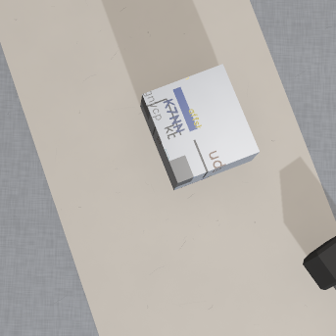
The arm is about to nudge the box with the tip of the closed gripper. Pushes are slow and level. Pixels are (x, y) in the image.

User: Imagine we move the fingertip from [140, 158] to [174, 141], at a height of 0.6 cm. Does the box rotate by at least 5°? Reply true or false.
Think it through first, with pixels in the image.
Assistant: In the image, it goes mostly right.
The center of mass is at [197, 128]. Projected to the push's height, it's at [195, 132].
The push's line passes through the center of mass.
Pushing right, through the center of mass, slides it with almost no turn.
Answer: false
